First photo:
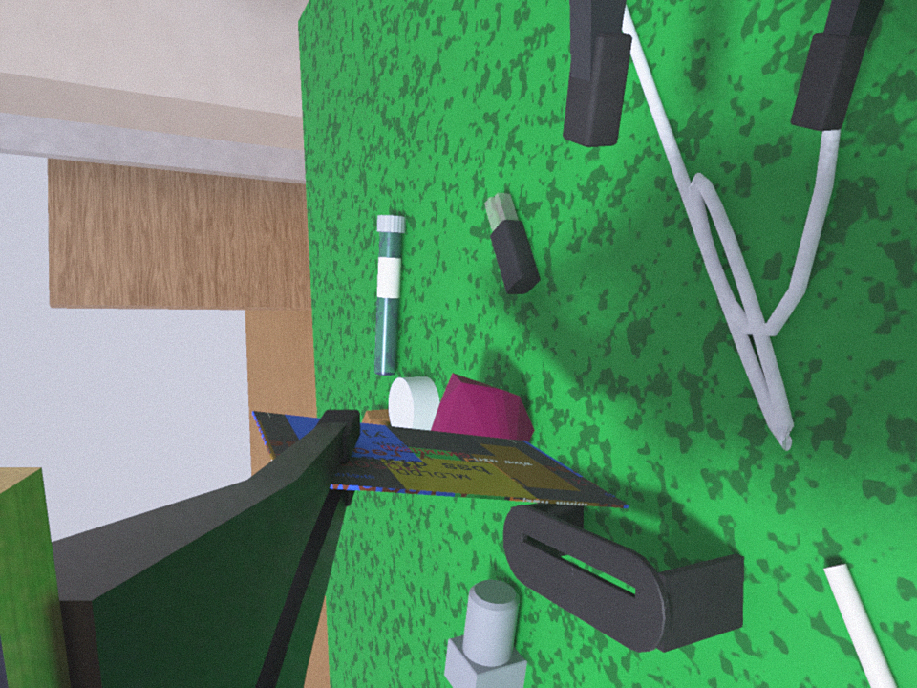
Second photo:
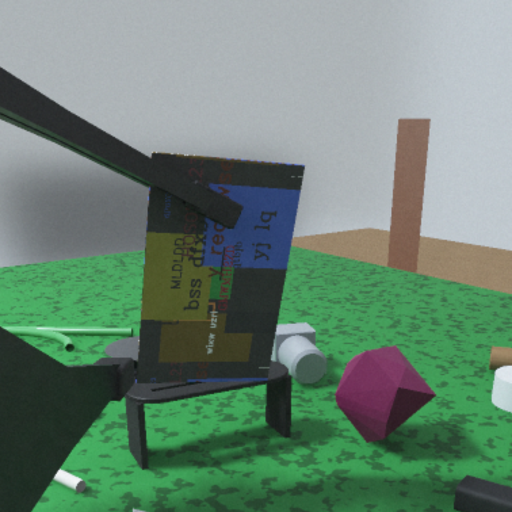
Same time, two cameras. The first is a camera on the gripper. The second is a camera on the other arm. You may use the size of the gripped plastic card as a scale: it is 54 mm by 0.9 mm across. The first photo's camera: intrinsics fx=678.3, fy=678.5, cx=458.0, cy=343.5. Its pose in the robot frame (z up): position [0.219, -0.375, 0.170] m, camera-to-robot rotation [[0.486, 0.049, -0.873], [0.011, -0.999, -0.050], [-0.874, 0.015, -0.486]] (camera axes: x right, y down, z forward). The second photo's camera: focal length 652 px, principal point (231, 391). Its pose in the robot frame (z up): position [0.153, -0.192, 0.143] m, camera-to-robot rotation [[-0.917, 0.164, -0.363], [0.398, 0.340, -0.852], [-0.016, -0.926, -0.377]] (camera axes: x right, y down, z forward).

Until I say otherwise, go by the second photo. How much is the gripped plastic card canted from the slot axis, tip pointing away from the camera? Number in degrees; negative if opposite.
+7
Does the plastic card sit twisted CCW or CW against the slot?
It sits twisted 8° CW.
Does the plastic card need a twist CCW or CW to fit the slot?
It needs an 8° twist CCW.
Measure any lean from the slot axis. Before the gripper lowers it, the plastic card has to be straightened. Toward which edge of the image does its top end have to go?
Left
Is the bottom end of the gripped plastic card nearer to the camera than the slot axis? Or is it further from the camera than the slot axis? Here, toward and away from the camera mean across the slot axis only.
Nearer
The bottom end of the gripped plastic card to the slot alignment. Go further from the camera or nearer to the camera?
Further
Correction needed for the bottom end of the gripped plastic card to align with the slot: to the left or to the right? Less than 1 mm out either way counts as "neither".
Right
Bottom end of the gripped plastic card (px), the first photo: (570, 470)
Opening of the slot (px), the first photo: (572, 561)
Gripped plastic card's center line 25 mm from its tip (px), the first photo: (493, 463)
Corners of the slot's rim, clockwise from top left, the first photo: (522, 532), (634, 588), (634, 598), (522, 540)
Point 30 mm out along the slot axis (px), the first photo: (491, 579)
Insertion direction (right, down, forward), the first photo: [0.87, -0.01, 0.49]
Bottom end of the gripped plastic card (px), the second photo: (203, 381)
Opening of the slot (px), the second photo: (209, 380)
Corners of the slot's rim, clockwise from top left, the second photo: (150, 389), (262, 369), (265, 371), (152, 391)
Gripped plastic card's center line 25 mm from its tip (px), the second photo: (210, 324)
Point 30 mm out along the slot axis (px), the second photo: (207, 317)
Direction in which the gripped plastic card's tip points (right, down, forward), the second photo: [-0.13, 0.87, 0.48]
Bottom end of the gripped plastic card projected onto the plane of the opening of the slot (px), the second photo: (204, 413)
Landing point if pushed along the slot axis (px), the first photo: (608, 465)
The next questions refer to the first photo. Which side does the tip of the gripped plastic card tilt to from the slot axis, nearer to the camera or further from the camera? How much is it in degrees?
1° nearer
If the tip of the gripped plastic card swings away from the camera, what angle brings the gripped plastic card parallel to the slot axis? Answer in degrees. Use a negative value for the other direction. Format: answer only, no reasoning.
+1
